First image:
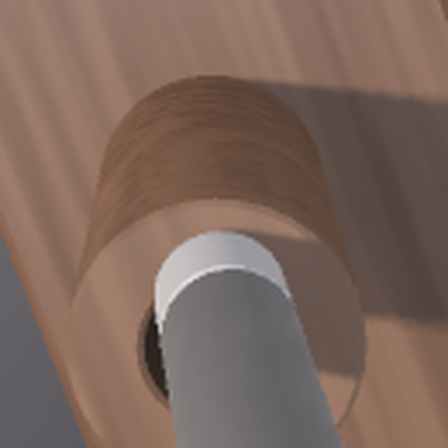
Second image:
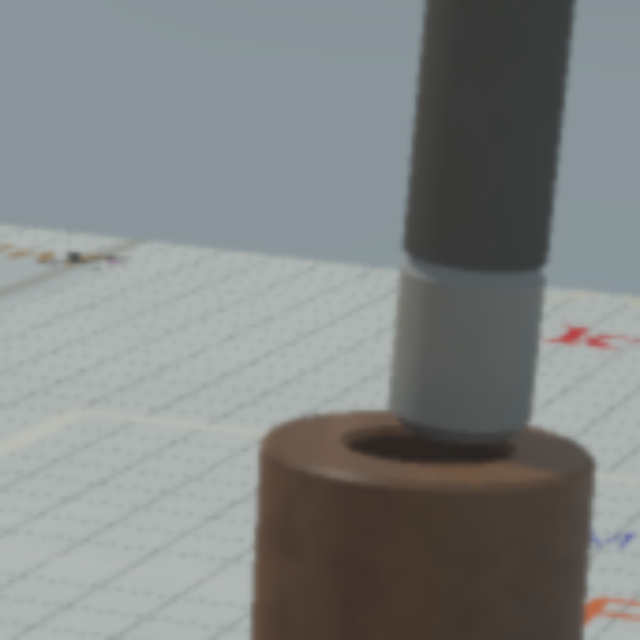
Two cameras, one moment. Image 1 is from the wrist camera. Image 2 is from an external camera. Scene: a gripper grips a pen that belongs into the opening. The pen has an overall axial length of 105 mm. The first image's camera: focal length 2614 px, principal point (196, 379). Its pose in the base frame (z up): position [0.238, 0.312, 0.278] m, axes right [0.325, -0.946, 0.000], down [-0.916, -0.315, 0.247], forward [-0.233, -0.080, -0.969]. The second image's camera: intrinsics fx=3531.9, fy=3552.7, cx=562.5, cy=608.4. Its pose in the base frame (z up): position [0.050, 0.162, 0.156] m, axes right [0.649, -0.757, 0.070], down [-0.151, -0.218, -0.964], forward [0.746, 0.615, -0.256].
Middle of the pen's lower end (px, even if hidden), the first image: (219, 292)
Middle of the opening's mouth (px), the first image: (216, 348)
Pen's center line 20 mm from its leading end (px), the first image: (241, 382)
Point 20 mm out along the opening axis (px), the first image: (219, 429)
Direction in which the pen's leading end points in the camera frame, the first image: [-0.06, -0.29, 0.96]
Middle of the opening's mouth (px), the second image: (428, 445)
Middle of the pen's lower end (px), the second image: (457, 427)
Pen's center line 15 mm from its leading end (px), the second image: (482, 178)
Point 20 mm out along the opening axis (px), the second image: (449, 100)
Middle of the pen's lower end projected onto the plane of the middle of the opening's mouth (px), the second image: (457, 434)
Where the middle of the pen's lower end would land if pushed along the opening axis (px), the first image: (219, 290)
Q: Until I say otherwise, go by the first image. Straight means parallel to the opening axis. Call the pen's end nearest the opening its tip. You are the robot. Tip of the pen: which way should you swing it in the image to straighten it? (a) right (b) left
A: a
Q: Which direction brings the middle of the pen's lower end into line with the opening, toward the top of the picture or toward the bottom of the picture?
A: Down
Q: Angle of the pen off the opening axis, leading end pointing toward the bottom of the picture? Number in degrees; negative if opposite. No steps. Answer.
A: -3
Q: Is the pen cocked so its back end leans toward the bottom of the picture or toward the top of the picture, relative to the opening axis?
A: Down
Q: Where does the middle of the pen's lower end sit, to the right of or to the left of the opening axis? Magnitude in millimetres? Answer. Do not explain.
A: 0.2 mm right
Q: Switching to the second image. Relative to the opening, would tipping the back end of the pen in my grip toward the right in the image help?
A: No
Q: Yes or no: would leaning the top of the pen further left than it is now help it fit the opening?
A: yes
